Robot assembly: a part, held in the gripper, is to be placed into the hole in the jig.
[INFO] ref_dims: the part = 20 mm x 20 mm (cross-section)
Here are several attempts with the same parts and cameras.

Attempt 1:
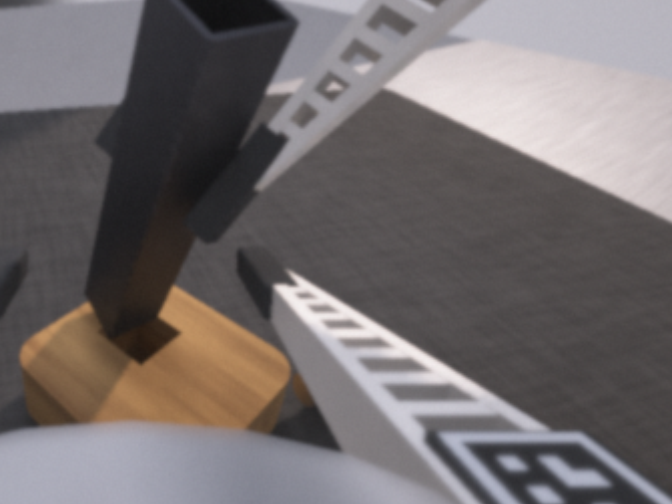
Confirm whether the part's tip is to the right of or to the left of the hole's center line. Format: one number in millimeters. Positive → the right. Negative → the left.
-7

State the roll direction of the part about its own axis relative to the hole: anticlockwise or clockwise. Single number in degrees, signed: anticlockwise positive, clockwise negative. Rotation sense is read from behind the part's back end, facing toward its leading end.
-14

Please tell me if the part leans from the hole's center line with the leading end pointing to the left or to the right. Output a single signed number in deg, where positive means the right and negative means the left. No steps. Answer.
-9

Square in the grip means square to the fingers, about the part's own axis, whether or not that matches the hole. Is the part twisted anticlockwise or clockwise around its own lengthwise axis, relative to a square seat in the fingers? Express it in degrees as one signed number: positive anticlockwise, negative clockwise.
-14

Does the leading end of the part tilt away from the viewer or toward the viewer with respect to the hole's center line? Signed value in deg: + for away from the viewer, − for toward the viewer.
20

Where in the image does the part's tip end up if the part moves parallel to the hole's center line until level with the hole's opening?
[120, 314]

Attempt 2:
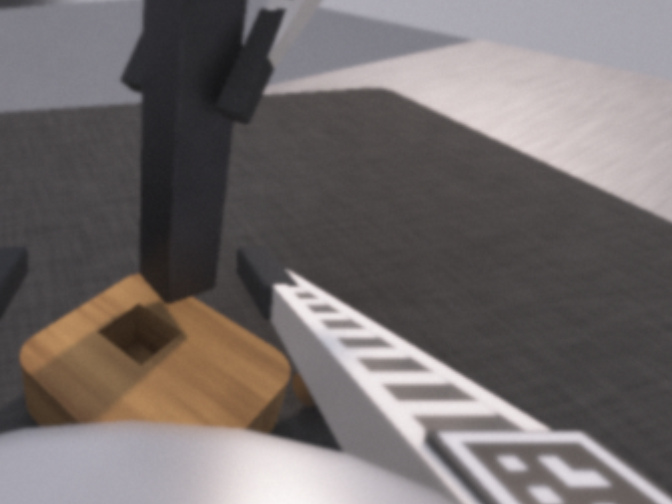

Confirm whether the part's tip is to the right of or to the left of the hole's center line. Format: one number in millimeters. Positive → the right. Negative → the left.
11

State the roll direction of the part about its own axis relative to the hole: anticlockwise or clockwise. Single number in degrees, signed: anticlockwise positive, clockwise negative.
-18

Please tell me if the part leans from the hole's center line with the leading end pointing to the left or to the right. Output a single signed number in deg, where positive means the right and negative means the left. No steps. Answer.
2

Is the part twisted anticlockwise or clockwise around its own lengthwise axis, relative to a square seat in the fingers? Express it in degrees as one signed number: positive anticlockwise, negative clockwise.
-23

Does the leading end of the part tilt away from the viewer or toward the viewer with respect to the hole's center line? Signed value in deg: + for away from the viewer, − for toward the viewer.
-2

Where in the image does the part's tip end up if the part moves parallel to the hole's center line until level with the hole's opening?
[173, 306]

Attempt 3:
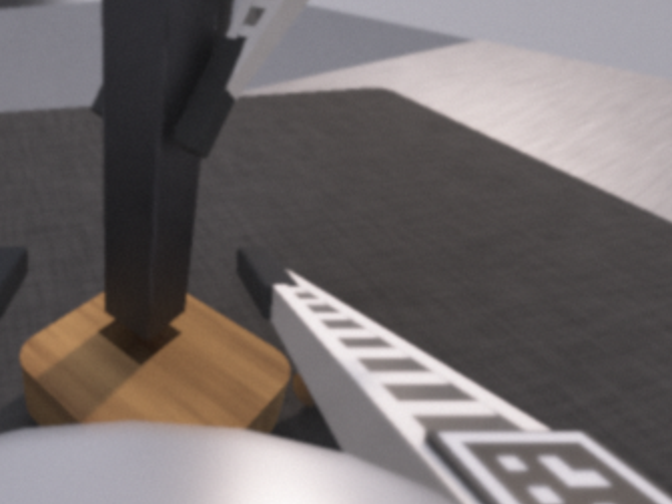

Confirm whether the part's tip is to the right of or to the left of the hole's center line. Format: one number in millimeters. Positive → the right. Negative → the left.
1

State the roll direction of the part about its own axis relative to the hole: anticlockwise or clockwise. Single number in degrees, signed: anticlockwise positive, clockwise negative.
2

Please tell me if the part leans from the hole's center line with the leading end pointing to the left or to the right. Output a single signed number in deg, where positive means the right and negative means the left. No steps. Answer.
0

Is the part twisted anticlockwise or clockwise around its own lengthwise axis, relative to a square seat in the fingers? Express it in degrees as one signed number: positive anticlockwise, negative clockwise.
0

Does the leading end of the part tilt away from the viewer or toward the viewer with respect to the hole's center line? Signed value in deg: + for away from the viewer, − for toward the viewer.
0

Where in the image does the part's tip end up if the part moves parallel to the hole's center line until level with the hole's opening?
[144, 327]

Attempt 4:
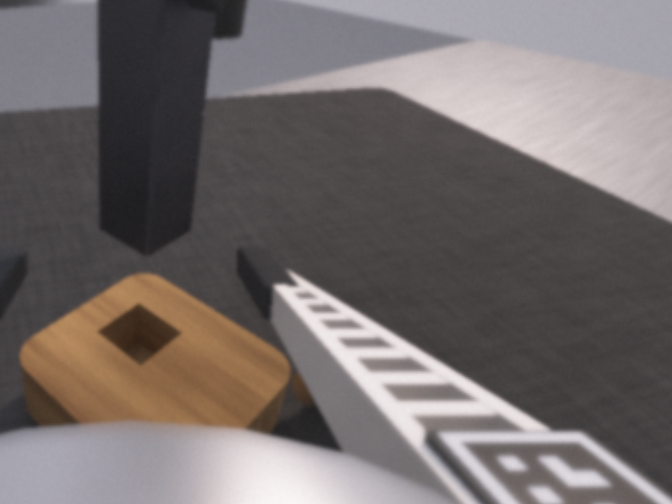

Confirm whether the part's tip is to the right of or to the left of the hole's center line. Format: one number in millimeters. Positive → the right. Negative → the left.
0

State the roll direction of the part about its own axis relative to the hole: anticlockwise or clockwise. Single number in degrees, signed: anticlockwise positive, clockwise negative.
0

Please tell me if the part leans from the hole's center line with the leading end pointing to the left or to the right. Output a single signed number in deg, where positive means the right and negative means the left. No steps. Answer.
0

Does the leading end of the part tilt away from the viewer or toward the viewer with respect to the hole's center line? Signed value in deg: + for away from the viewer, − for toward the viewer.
0

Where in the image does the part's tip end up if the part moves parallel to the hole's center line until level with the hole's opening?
[139, 332]

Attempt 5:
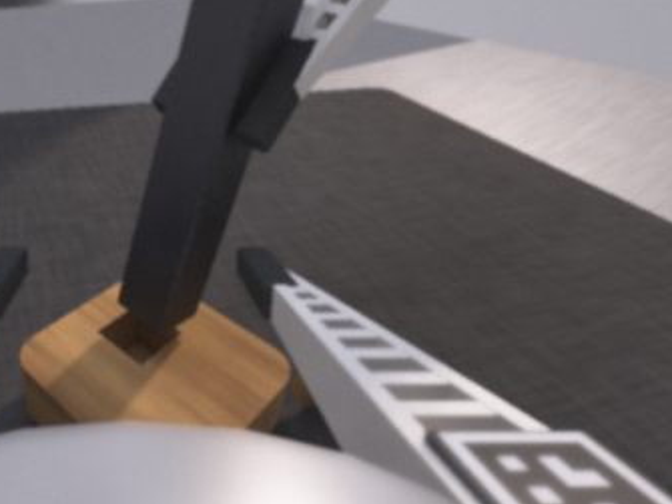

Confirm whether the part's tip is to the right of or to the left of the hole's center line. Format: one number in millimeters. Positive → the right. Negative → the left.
5

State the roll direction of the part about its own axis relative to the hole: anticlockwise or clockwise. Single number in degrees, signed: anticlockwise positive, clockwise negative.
0

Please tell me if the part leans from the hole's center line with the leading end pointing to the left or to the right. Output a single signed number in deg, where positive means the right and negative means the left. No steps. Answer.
-10

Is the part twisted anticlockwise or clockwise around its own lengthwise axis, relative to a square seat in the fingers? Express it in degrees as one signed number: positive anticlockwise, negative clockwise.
2

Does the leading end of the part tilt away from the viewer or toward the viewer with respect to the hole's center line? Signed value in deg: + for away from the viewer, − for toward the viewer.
-5

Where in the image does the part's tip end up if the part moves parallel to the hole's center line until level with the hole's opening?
[155, 327]

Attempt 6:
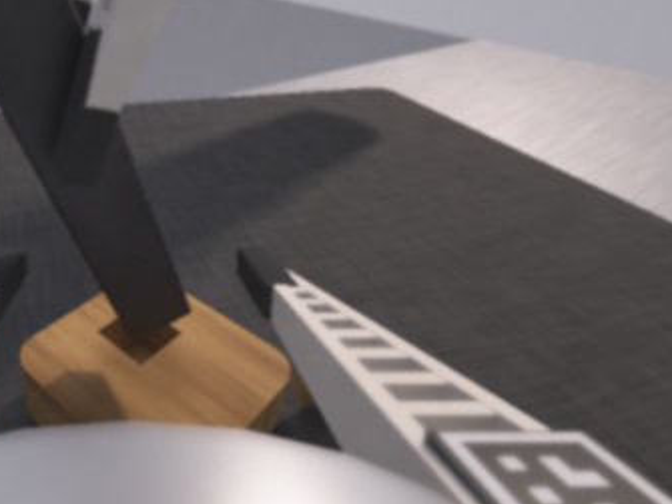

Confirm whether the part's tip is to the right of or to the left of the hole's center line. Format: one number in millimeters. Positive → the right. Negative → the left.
3

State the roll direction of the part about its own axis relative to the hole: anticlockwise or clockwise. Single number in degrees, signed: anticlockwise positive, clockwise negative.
-25

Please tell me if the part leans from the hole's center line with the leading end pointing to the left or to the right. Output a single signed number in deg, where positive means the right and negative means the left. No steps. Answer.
18

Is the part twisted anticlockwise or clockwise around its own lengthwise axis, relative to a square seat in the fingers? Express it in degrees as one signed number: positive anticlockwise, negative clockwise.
0

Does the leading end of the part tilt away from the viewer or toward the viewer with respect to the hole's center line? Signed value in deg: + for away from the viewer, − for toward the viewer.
13

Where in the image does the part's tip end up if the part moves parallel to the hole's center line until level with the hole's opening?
[146, 349]

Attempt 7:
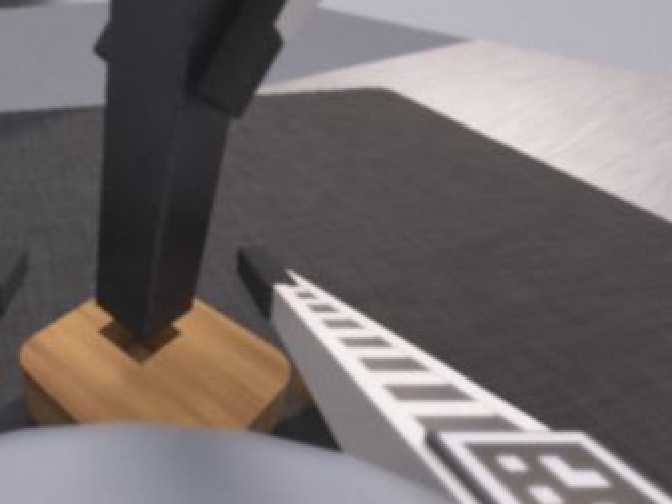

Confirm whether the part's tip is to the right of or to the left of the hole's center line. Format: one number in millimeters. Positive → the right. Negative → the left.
1

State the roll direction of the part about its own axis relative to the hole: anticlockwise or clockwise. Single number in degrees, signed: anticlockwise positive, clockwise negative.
-1

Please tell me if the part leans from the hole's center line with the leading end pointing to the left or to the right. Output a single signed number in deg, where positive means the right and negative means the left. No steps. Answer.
-3

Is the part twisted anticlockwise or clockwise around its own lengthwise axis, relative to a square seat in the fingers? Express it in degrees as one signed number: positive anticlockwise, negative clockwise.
0

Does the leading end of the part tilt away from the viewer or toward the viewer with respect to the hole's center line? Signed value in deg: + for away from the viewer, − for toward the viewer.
2

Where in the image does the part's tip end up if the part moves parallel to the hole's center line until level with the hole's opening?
[139, 373]

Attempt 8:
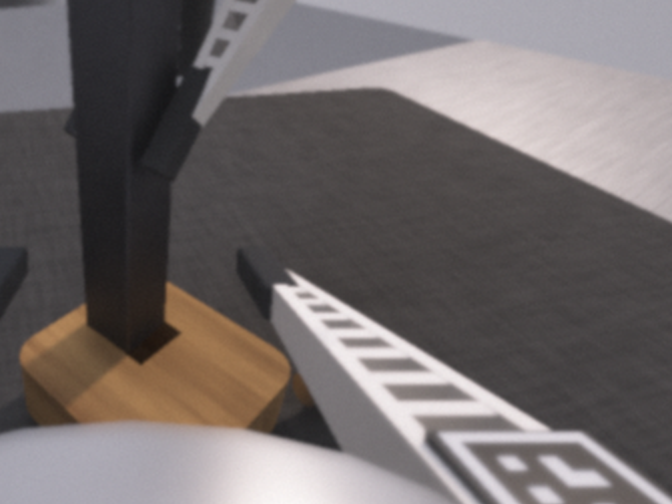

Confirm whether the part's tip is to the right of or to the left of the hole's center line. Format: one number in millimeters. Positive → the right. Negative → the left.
-5

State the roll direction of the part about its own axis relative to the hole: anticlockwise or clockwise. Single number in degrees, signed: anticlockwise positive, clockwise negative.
3

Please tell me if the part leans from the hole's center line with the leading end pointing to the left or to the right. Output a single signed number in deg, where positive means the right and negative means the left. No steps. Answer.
2

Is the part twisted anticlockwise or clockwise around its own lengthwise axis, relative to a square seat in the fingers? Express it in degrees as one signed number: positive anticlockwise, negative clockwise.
0

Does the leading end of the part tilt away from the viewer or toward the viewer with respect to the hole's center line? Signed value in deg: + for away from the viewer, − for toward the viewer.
0

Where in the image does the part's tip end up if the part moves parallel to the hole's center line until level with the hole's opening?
[125, 323]
